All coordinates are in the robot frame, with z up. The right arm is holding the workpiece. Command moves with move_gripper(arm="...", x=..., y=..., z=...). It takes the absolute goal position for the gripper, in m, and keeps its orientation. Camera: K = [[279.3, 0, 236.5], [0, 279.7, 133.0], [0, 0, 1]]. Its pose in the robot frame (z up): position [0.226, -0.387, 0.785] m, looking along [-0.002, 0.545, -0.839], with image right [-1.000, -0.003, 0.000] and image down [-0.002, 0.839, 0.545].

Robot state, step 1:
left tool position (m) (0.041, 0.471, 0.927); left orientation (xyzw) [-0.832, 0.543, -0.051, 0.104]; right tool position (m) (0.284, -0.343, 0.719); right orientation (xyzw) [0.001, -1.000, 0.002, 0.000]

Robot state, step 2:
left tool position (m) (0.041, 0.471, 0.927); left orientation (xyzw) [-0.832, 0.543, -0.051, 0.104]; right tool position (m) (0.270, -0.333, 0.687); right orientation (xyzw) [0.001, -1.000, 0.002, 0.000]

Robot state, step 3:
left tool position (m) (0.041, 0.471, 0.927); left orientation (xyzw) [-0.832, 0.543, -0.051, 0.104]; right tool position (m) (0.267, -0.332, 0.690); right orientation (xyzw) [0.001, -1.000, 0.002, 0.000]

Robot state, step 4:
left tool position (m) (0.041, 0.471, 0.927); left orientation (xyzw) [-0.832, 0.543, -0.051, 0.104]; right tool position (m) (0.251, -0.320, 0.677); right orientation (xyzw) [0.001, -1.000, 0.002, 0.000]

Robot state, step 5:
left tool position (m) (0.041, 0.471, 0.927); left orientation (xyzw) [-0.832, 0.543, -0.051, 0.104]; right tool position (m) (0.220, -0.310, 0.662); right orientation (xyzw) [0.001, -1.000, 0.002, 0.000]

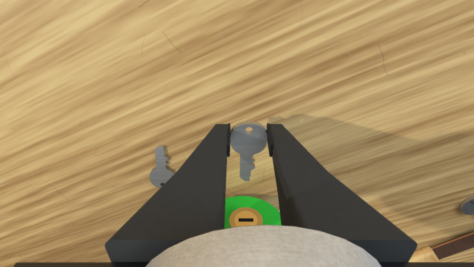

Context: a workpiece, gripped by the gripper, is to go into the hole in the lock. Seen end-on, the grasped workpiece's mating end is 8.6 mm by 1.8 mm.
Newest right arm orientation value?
[0.001, -1.000, 0.002, 0.000]

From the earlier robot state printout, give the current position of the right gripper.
(0.220, -0.310, 0.662)

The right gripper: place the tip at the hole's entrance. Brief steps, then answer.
Now at (0.220, -0.310, 0.662)
Move by (0.000, 0.034, 0.000)
x: 0.220 + 0.000 = 0.220
y: -0.310 + 0.034 = -0.276
z: 0.662 + 0.000 = 0.662
Final answer: move_gripper(arm="right", x=0.220, y=-0.276, z=0.662)

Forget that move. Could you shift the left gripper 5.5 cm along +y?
move_gripper(arm="left", x=0.041, y=0.526, z=0.927)
